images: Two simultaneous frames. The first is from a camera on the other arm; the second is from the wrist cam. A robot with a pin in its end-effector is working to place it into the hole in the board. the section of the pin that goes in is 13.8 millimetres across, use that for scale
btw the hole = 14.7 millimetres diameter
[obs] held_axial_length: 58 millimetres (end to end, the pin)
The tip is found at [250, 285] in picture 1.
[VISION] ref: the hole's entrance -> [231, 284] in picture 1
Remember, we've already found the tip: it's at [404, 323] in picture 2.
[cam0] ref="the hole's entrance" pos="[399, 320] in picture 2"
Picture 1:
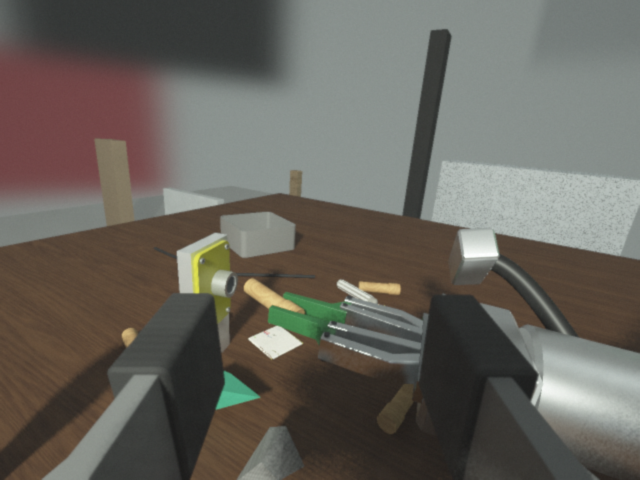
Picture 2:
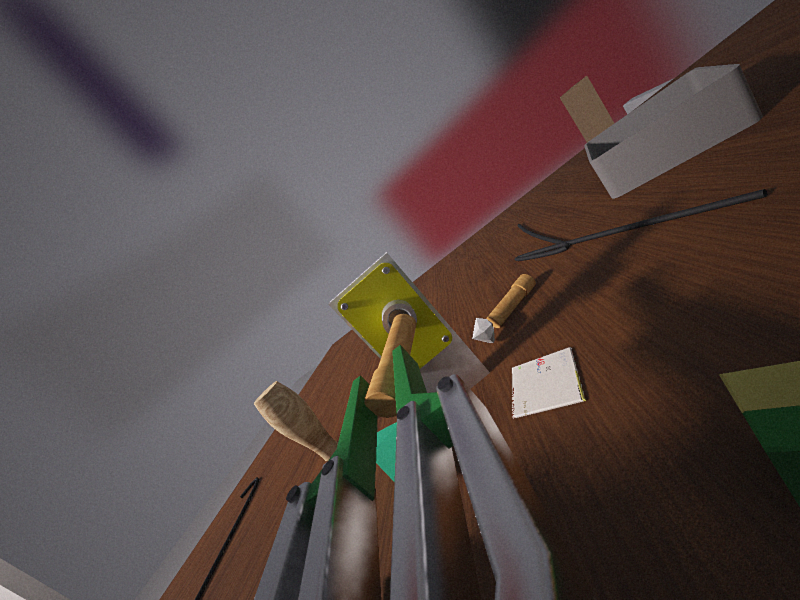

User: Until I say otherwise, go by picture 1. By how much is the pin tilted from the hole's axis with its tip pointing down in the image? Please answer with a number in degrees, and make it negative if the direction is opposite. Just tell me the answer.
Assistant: -18
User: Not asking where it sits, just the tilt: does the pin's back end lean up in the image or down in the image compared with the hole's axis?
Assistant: Down
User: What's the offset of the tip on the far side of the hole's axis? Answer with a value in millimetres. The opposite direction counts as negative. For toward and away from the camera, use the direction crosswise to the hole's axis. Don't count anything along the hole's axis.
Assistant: 2.2
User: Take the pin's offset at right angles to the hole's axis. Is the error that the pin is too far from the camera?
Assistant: Yes
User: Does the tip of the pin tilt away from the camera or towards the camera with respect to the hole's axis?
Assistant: Away
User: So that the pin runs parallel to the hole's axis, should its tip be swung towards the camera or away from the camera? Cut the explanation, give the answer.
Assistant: Towards
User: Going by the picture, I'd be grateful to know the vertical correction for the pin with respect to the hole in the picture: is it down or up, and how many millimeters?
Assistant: Down, 2.3 mm
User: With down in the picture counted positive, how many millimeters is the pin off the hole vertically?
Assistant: -2.3 mm
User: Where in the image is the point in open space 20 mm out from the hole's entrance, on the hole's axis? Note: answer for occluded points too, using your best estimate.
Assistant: [252, 288]
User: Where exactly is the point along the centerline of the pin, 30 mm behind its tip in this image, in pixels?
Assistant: [273, 301]
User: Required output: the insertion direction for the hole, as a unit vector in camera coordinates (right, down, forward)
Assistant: [-0.96, -0.15, 0.23]
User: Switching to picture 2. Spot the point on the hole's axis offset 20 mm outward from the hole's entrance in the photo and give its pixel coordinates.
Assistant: [402, 329]
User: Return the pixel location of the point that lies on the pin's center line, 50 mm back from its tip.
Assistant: [386, 391]
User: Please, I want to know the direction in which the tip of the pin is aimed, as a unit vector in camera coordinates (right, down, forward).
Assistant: [0.17, -0.53, 0.83]
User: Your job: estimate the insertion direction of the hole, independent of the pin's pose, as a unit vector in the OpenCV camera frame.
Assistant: [-0.08, -0.19, 0.98]
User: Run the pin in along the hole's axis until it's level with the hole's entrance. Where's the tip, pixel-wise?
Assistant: [402, 316]
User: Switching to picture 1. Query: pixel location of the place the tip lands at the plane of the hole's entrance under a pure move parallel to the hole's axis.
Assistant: [233, 282]
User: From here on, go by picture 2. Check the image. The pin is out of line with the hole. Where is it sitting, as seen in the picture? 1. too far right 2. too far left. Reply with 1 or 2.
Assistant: 1
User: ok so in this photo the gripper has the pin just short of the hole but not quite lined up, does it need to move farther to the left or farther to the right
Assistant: farther to the left
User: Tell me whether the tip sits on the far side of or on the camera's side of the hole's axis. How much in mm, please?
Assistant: Camera's side, 2.1 mm
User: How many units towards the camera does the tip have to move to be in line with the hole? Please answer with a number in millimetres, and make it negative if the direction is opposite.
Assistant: -2.1
